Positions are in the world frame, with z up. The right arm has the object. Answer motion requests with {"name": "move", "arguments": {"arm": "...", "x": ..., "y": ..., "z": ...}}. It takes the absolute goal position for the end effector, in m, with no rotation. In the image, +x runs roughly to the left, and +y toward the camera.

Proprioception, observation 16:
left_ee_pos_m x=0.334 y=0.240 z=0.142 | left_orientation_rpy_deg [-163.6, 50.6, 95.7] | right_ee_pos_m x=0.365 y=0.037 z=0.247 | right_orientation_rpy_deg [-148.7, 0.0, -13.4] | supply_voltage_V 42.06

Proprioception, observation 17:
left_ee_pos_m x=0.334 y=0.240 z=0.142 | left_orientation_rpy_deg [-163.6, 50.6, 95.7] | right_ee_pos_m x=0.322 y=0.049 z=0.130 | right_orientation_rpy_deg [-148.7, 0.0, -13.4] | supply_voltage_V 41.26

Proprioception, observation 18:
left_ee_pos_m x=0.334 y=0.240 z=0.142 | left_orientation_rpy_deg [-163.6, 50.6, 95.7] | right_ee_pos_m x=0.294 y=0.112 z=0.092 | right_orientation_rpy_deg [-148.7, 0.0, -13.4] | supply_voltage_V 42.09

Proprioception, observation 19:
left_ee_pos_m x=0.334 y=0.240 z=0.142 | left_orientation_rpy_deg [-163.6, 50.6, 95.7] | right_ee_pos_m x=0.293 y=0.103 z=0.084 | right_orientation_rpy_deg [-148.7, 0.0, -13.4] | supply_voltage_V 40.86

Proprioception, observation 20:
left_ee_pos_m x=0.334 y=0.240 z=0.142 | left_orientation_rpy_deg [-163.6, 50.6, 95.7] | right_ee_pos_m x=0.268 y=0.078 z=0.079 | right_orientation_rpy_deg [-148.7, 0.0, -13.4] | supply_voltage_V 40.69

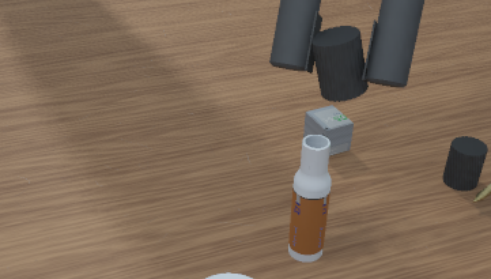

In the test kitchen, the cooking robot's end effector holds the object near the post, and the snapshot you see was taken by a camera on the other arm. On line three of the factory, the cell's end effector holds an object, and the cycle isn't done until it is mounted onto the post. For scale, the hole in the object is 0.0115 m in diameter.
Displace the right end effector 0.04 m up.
{"name": "move", "arguments": {"arm": "right", "x": 0.268, "y": 0.078, "z": 0.119}}
